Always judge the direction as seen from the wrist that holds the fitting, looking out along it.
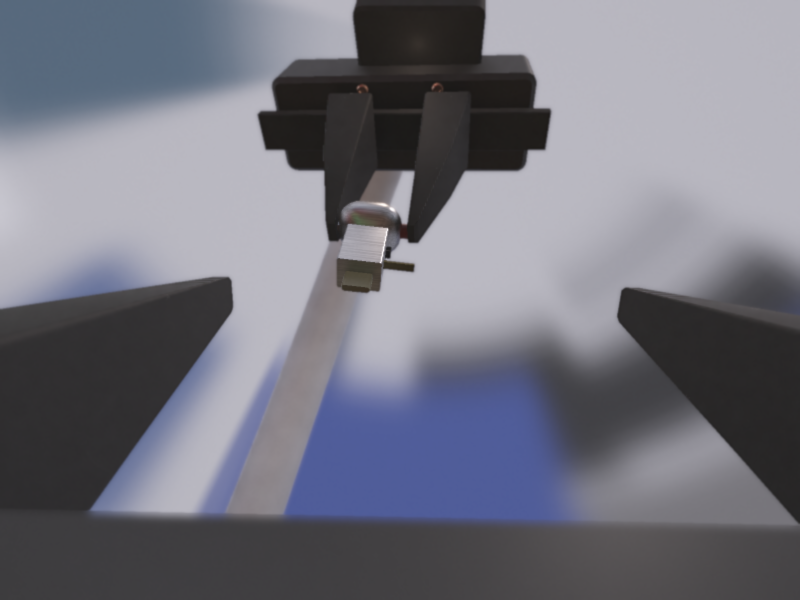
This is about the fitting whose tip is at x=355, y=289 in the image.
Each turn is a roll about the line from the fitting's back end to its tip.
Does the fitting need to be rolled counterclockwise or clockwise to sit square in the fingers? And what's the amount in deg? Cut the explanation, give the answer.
Clockwise, 7 deg
